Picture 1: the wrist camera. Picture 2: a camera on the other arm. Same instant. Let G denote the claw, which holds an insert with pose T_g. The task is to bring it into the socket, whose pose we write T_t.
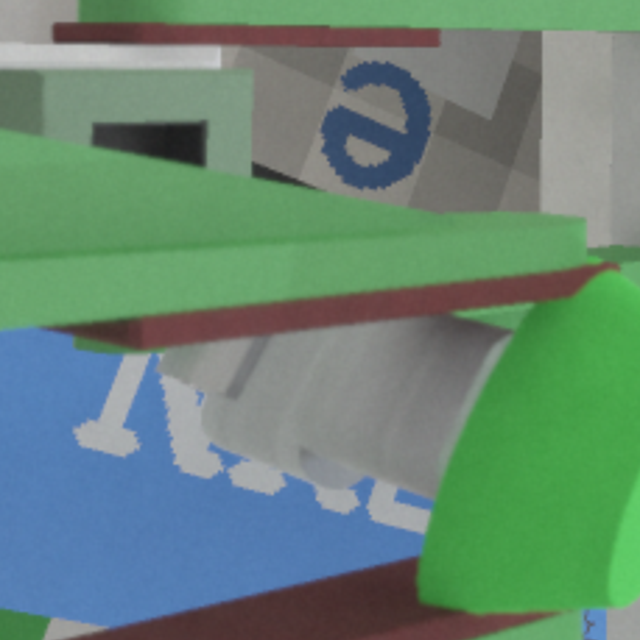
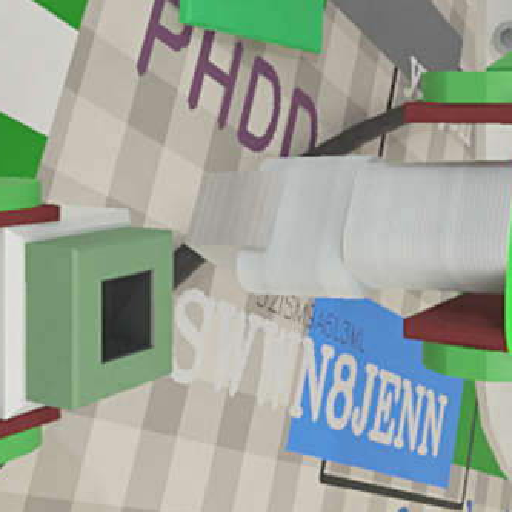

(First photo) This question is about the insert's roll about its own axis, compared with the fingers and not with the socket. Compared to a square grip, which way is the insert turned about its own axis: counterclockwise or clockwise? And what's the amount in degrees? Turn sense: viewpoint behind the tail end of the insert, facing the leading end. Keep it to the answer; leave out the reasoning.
30 degrees clockwise

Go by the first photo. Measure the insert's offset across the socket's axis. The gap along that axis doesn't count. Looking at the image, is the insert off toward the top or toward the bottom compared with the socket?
It's off toward the bottom of the image.

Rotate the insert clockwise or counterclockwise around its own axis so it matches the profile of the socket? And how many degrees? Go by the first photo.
30 degrees counterclockwise

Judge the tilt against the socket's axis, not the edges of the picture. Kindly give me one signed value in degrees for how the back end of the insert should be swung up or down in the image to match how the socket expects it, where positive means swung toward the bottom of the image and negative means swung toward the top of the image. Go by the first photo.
-3°

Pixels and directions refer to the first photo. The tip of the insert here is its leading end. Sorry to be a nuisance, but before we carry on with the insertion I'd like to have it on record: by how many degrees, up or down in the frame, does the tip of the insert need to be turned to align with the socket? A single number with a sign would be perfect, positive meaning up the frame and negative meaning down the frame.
-3°
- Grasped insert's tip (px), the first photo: [226, 339]
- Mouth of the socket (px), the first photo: [150, 181]
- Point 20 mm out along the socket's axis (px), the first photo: [322, 199]
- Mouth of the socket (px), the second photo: [128, 315]
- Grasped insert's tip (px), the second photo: [213, 223]
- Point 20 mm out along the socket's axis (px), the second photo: [312, 341]
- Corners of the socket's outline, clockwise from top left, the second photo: [102, 282], [152, 271], [152, 345], [103, 361]
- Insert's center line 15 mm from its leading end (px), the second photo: [363, 225]
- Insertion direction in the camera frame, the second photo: [-0.85, 0.00, 0.52]
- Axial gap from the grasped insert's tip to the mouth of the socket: 10 mm
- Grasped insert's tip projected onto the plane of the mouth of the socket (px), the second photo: [129, 217]
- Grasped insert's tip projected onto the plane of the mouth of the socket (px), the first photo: [147, 323]
